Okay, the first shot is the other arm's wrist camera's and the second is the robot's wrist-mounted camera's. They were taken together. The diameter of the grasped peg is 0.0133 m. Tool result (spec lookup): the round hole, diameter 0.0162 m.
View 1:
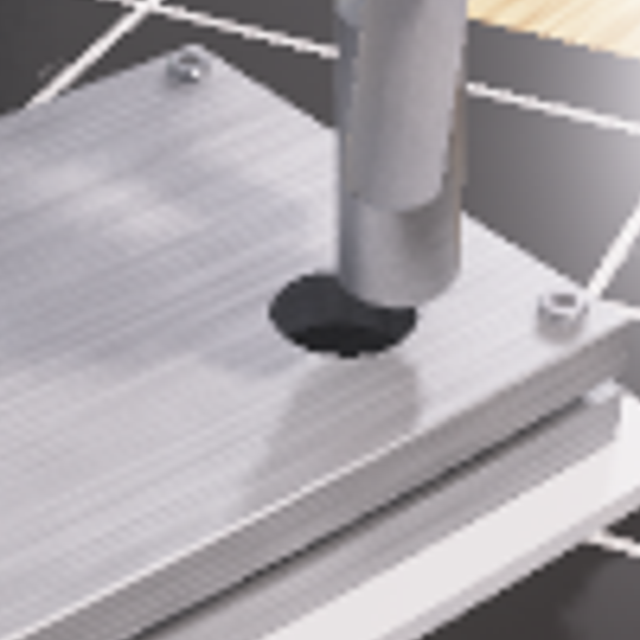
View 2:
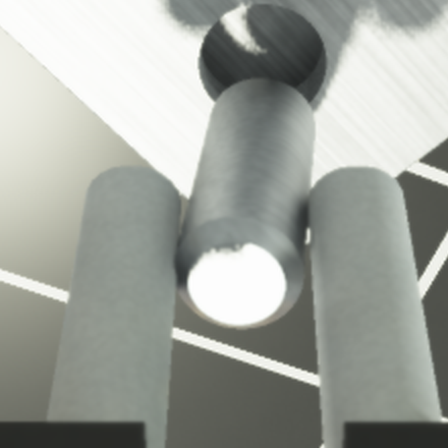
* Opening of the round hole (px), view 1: (343, 312)
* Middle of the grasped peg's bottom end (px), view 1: (397, 280)
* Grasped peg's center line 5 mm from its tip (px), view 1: (398, 245)
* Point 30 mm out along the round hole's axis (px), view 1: (354, 77)
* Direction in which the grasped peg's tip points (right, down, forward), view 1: [0.01, 0.88, 0.47]
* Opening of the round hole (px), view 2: (262, 64)
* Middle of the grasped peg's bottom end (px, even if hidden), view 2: (263, 121)
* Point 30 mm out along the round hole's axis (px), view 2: (266, 183)
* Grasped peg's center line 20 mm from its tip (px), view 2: (250, 197)
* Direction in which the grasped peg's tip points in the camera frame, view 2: [0.08, -0.50, 0.86]
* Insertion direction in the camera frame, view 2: [0.00, -0.54, 0.84]
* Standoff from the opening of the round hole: 5 mm
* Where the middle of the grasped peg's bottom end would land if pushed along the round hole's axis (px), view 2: (262, 105)
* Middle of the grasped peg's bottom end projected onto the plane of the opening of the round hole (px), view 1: (395, 314)

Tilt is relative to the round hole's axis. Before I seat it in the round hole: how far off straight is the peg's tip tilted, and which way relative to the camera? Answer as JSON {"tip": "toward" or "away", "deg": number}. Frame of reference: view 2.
{"tip": "away", "deg": 2.2}

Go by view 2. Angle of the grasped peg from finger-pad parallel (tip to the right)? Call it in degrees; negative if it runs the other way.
+4.7

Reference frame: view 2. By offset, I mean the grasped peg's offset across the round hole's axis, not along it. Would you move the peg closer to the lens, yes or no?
Yes

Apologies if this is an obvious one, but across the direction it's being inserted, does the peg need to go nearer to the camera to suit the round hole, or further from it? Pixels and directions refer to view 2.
nearer

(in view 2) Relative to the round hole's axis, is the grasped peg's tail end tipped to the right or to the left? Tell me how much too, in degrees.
4.8° left

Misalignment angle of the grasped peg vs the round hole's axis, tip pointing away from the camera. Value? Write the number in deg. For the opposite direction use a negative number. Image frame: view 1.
+4.9

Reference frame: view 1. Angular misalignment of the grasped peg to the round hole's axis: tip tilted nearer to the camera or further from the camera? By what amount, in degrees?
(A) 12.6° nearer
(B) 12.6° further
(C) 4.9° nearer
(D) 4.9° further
D

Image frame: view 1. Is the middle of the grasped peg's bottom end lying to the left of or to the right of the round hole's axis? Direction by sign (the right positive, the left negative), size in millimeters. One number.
+6

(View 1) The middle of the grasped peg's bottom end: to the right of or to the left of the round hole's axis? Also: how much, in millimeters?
6 mm right
